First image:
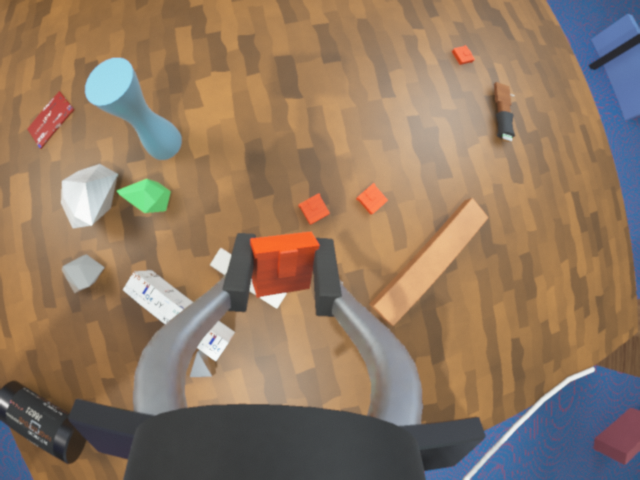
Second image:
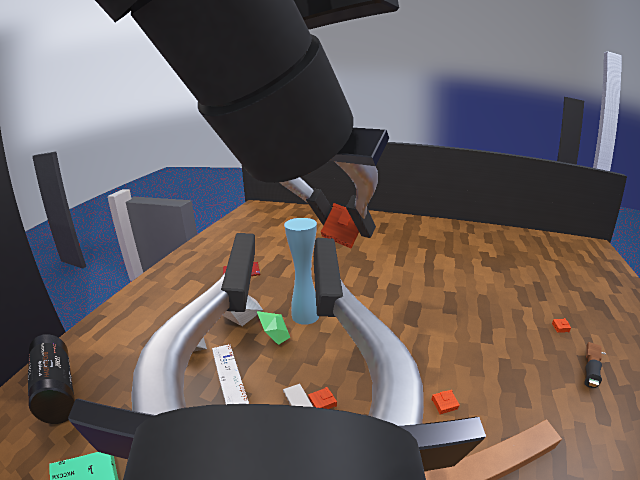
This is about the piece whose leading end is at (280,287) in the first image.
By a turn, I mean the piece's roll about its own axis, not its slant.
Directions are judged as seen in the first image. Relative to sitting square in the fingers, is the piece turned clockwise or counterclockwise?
Counterclockwise
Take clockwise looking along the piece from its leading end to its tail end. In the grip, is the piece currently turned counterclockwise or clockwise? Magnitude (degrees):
Clockwise, 19 degrees
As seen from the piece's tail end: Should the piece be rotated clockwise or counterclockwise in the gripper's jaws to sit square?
Clockwise
